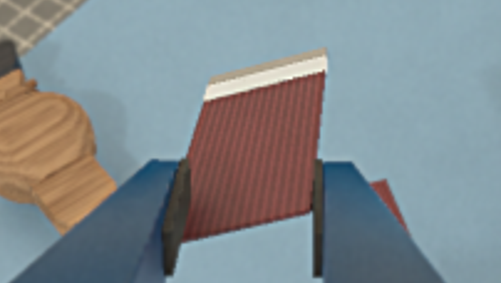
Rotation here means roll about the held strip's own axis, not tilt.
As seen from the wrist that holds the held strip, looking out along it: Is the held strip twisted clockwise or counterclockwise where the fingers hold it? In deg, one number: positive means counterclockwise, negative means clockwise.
17

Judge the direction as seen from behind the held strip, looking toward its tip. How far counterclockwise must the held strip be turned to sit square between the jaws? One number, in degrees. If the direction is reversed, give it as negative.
-17

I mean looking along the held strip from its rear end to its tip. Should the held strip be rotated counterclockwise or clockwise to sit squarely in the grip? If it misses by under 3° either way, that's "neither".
Clockwise

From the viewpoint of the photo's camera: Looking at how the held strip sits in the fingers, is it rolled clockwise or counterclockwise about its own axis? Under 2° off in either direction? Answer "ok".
Counterclockwise
